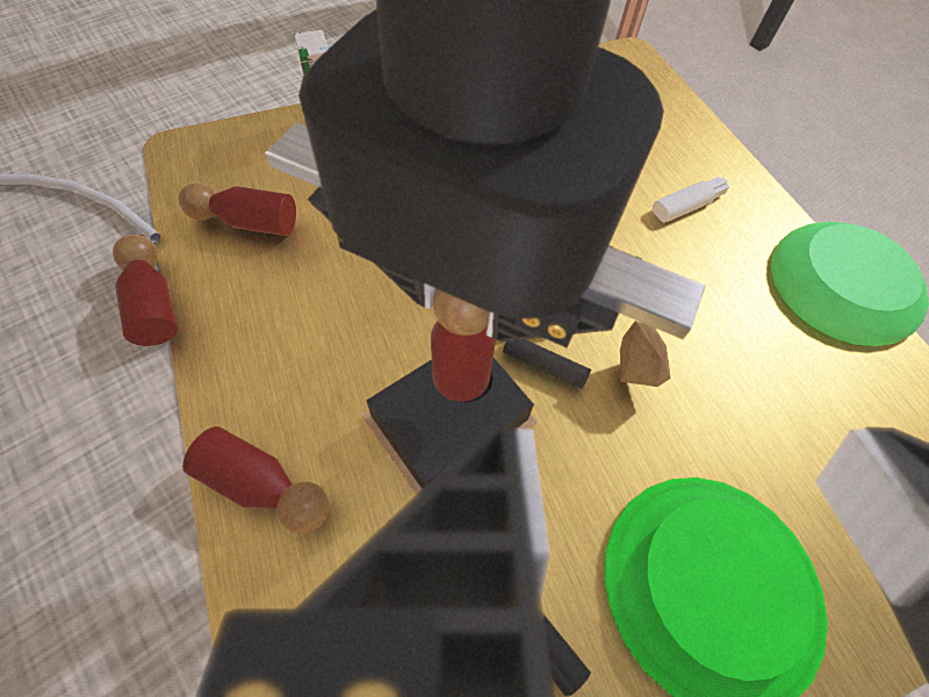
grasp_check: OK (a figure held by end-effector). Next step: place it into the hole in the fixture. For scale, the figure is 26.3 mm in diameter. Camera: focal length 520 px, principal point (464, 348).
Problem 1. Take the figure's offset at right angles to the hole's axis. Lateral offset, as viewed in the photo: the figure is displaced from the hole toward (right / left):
Left
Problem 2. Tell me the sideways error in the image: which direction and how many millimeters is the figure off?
Left, 2.6 mm
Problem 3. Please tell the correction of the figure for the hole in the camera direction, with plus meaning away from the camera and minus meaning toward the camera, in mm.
+12.5 mm
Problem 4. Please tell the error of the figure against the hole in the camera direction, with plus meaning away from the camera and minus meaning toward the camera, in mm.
-12.5 mm
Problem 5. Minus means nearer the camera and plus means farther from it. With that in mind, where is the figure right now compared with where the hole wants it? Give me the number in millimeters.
-12.5 mm
